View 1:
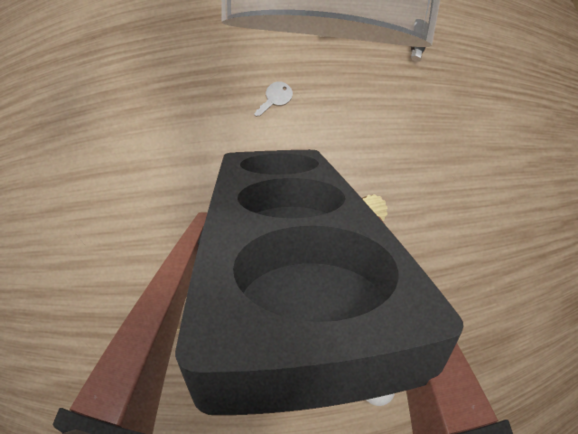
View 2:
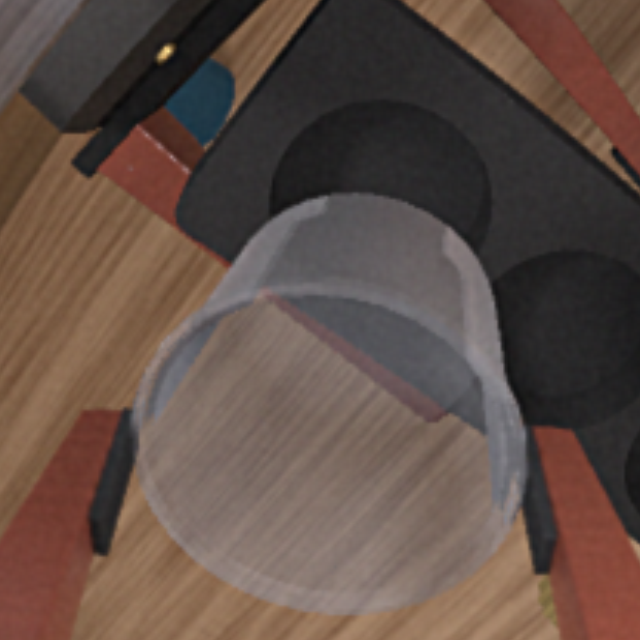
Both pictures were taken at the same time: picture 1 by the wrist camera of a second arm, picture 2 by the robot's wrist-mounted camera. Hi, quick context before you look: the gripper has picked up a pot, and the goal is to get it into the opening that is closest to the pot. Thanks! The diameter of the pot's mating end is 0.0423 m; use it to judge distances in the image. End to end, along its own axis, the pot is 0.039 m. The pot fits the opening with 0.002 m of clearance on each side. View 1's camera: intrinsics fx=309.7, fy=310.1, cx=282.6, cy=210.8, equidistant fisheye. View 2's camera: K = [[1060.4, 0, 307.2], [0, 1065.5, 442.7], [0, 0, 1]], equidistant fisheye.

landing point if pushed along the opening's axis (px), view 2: (358, 187)
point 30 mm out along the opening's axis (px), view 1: (321, 157)
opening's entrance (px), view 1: (316, 263)
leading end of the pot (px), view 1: (327, 30)
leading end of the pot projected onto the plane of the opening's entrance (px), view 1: (318, 277)
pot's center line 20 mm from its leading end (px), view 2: (343, 387)

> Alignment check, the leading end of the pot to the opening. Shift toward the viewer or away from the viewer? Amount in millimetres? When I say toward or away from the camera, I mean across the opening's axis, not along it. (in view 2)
away, 5 mm

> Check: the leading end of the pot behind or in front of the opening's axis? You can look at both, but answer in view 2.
in front
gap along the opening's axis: 59 mm
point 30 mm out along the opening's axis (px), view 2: (385, 268)
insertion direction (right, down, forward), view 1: [0.01, 0.91, 0.41]

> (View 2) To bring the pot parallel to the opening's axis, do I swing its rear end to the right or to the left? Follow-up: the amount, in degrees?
right, 6.7°

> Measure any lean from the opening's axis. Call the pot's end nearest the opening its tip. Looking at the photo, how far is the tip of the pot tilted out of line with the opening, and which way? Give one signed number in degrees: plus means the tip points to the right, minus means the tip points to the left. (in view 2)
6.7°
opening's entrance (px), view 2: (381, 207)
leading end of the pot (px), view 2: (359, 321)

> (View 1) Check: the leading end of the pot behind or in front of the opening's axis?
in front

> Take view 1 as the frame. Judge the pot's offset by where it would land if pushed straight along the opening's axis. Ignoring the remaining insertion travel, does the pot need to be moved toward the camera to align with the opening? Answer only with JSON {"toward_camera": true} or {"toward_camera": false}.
{"toward_camera": false}
